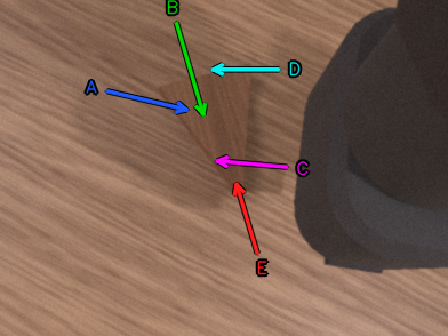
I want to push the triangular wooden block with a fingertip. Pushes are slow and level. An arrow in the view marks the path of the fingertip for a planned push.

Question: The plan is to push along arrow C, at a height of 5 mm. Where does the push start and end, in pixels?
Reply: From (286, 166) to (217, 160)

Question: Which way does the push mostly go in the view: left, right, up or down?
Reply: left

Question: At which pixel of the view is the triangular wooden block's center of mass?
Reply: (216, 117)

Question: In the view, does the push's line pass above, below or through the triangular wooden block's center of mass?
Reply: Below it

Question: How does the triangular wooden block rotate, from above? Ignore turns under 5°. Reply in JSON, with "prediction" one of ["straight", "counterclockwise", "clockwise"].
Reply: {"prediction": "clockwise"}
